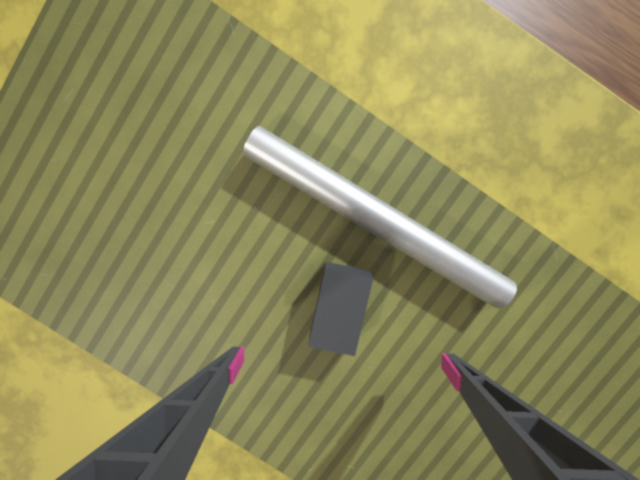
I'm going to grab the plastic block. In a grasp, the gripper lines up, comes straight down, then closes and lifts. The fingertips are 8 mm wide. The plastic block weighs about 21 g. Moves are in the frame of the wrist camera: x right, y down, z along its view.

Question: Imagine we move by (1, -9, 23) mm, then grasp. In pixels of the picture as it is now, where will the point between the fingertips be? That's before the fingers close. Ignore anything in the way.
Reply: (341, 329)

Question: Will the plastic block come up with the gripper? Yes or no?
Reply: Yes

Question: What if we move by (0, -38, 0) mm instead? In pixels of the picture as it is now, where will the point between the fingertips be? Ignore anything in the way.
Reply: (342, 285)
